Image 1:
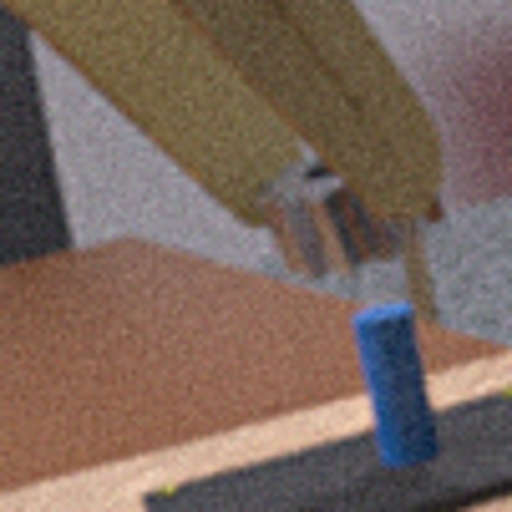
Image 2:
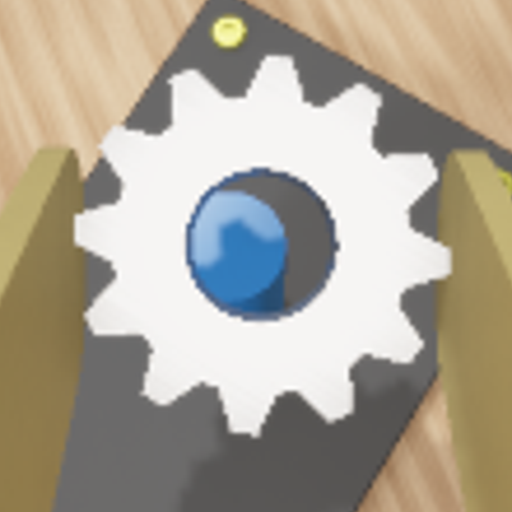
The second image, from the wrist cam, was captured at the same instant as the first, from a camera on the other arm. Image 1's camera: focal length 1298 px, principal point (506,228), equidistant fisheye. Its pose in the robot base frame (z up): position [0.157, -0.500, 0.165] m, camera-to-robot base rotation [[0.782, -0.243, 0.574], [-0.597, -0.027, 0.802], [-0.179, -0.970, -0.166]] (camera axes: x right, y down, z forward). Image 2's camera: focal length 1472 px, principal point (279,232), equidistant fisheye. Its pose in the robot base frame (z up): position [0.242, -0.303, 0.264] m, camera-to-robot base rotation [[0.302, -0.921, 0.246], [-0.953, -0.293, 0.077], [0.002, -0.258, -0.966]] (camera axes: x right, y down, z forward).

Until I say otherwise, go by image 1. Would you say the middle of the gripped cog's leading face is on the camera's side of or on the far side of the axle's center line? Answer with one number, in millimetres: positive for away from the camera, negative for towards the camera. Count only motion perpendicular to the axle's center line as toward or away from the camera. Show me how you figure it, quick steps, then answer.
Image 1: leading end at (366,237), axle at (381,312)
Image 2: leading end at (261,244), axle at (229,246)
Let g be the gap along the axis, d the offset away from image 1's camera, and s the offset to the right in image 1
s ≈ 0.0 mm
In image 1 it looks 14.3 mm out along the axis: 0.98 g + 0.21 d = 14.3
In image 2 it looks -0.2 mm out along the axis: 0.25 g + 0.79 d + 0.56 s = -0.2
Solving: g = 15.7 mm, d = -5.2 mm
Answer: -5.2

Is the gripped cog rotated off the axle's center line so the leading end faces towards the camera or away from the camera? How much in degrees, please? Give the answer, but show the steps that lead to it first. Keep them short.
If it were straight, the gripped cog would be seen about 81° from end-on
It's seen about 70° from end-on
Its back end leans 81 - 70 = 11° towards the camera, so its leading end points away from the camera
Answer: 11° away

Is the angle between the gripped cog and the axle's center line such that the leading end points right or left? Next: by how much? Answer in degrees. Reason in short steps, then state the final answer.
Leading end at (366,237)
10 mm back along its center line: (347,190)
If it were straight, that would be at (355,185)
The difference has a component of 8.9 px left
At about 5.39 px/mm, that's 8.9 / 5.39 = 1.7 mm
Its back end leans asin(1.7 / 10) = 10° that way, so its leading end points right
Answer: 10° right
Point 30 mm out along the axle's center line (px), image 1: (350,160)
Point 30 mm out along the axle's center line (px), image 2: (218,160)
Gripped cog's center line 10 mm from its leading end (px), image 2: (261,245)
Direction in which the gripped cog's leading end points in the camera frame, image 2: [-0.01, 0.00, 1.00]
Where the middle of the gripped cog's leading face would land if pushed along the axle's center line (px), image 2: (262,281)
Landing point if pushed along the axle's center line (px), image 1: (382,318)

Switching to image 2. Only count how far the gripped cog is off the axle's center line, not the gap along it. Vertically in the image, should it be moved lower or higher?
Higher

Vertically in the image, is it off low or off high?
Low
